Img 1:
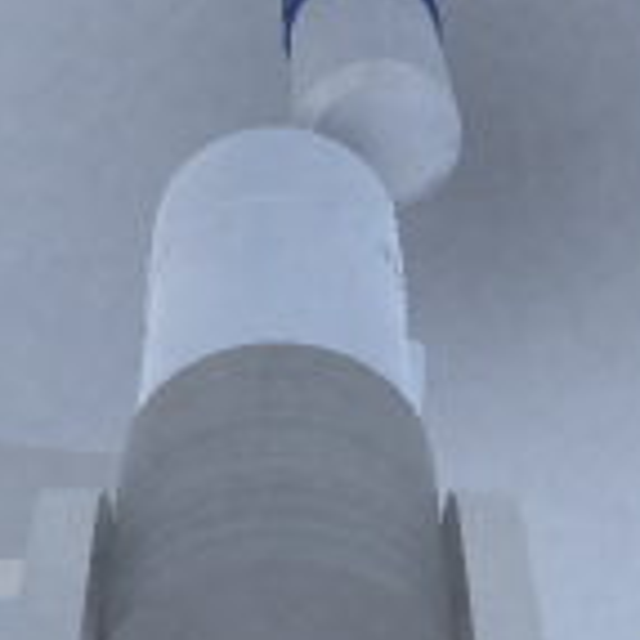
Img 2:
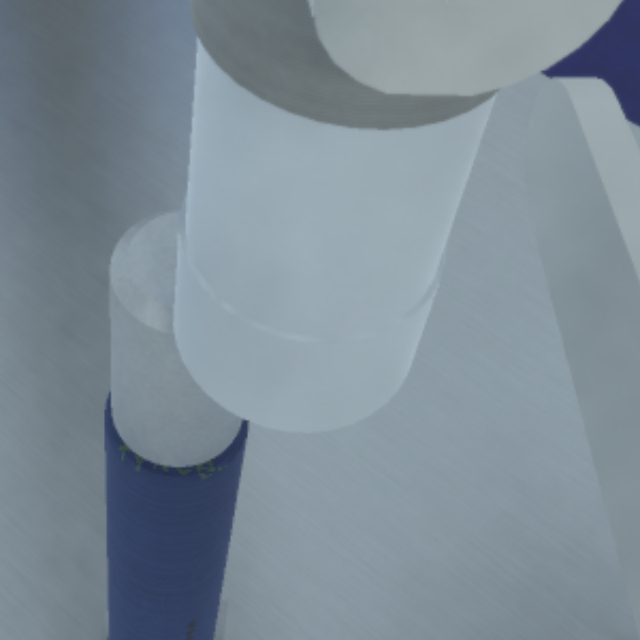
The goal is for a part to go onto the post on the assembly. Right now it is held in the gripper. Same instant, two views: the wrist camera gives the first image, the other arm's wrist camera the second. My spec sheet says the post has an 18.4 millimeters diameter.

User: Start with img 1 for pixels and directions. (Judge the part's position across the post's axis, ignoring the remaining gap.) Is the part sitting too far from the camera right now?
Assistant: Yes
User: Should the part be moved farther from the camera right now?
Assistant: No
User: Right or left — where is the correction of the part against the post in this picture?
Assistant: Right
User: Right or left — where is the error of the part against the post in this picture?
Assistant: Left
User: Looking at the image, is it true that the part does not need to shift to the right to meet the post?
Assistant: No
